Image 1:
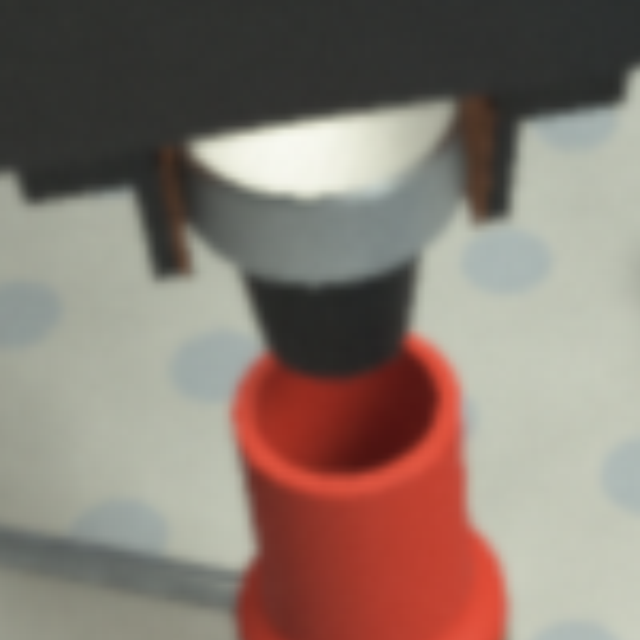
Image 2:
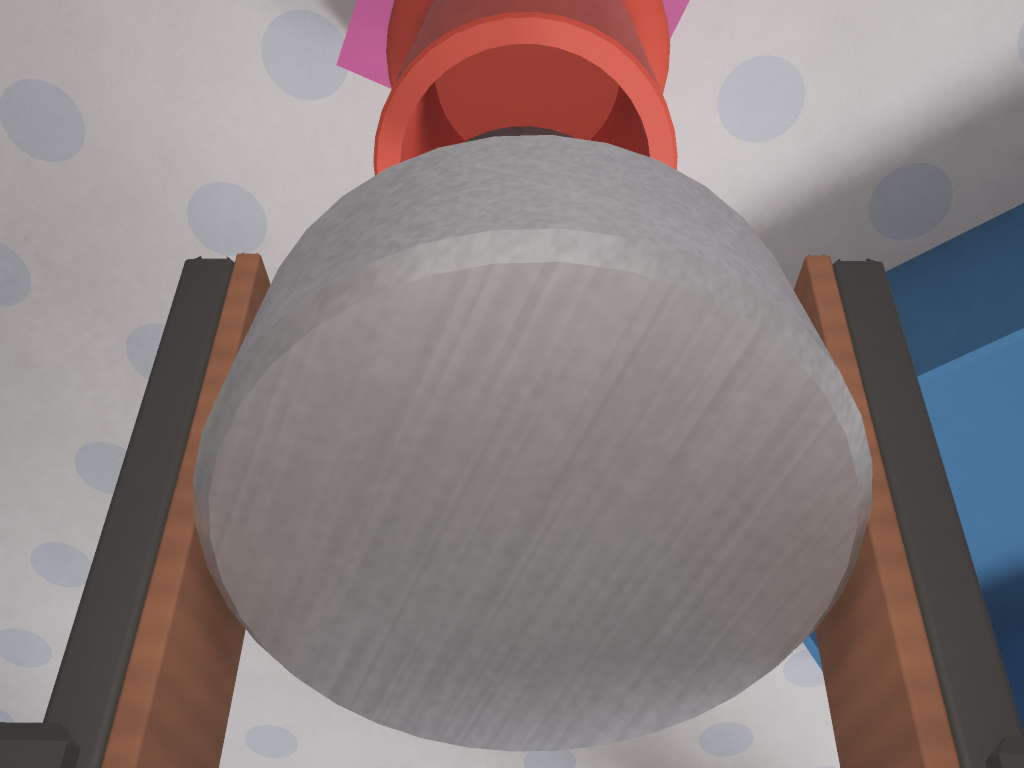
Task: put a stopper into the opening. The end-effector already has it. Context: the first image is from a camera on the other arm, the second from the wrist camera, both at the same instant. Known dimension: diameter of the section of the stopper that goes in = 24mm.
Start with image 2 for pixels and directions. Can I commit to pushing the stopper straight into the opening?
Yes. It's lined up and straight, so guide it straight in.
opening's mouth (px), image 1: (346, 402)
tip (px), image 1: (336, 324)
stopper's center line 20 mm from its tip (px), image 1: (326, 211)
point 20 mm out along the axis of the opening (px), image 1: (333, 298)
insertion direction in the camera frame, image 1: [-0.01, 0.69, 0.72]
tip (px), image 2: (522, 237)
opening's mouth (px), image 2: (524, 173)
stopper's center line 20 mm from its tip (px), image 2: (526, 360)
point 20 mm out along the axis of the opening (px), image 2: (522, 261)
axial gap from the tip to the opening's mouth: 15.3 mm
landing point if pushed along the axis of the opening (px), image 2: (524, 173)
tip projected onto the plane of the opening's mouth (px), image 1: (346, 402)
